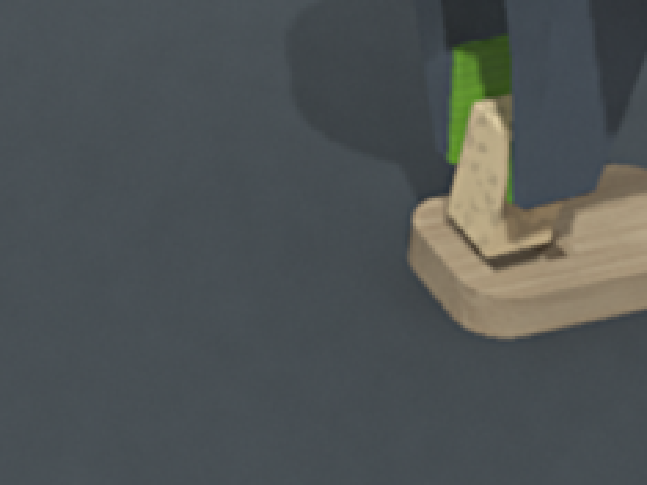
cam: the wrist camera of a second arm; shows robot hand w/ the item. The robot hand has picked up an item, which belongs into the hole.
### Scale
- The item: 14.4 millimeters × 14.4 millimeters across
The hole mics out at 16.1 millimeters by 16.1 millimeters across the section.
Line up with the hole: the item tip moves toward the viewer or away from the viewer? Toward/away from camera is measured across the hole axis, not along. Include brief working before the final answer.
Tip at [496, 229], hole at [512, 237]
Gap along the axis ≈ 2.7 mm
Pushed straight in, it lands at [495, 241]
Its miss has a component of 6.2 px toward the viewer
Scale that way ≈ 2.8 px/mm
Offset = 6.2 / 2.8 = 2.2 mm
Final answer: away
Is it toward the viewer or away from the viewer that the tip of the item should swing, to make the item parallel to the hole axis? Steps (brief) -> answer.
Tip at [496, 229]
10 mm back along its center line: [507, 190]
If it were straight, that would be at [503, 186]
The difference has a component of 2.4 px toward the viewer
At about 2.75 px/mm, that's 2.4 / 2.75 = 0.9 mm
Its top leans asin(0.9 / 10) = 5° that way, so its tip points away from the viewer
Final answer: toward
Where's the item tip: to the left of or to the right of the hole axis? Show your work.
Tip at [496, 229], hole at [512, 237]
Gap along the axis ≈ 2.7 mm
Pushed straight in, it lands at [495, 241]
Its miss has a component of 17.0 px to the left
Scale that way ≈ 5.21 px/mm
Offset = 17.0 / 5.21 = 3.3 mm
Final answer: left
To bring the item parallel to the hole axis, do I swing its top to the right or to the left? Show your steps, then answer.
Tip at [496, 229]
10 mm back along its center line: [507, 190]
If it were straight, that would be at [503, 186]
The difference has a component of 4.6 px to the right
At about 5.36 px/mm, that's 4.6 / 5.36 = 0.9 mm
Its top leans asin(0.9 / 10) = 5° that way, so its tip points to the left
Final answer: left
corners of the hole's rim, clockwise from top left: [456, 223], [528, 209], [570, 252], [496, 267]
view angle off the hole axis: 57°
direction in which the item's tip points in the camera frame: [-0.04, 0.73, 0.68]
